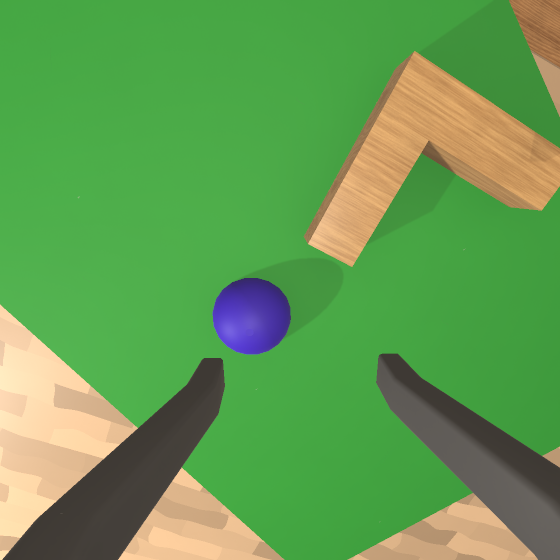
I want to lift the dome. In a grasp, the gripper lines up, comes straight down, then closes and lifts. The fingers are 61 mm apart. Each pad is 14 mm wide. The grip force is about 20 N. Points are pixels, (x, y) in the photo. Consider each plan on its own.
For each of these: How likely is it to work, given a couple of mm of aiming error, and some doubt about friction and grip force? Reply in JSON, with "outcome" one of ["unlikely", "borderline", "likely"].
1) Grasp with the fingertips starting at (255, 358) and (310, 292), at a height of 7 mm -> {"outcome": "borderline"}
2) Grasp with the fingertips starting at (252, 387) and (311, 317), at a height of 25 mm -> {"outcome": "unlikely"}
